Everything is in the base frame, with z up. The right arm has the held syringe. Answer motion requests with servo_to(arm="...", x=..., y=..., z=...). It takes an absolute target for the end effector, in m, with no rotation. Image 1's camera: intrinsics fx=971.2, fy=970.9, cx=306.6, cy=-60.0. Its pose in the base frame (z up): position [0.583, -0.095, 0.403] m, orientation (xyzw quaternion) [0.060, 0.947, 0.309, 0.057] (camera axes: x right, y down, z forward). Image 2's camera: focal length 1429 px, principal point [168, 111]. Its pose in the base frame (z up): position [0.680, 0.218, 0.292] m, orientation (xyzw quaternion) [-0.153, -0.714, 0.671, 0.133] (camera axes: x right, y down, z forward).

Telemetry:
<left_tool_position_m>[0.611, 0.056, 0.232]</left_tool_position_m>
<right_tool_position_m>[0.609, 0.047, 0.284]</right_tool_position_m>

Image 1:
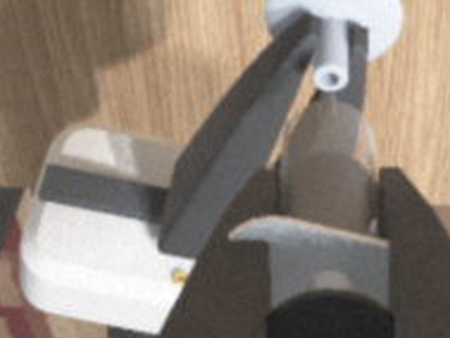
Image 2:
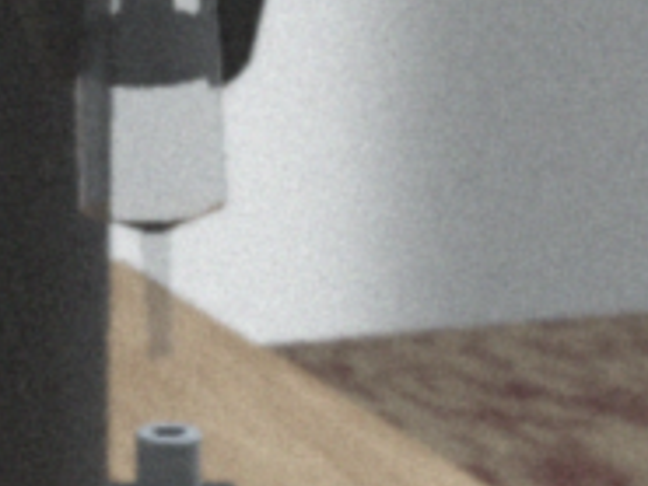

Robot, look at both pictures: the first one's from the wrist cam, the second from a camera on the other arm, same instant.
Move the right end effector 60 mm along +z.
servo_to(arm="right", x=0.609, y=0.047, z=0.344)
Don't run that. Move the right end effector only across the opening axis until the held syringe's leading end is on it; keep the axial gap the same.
servo_to(arm="right", x=0.609, y=0.050, z=0.284)
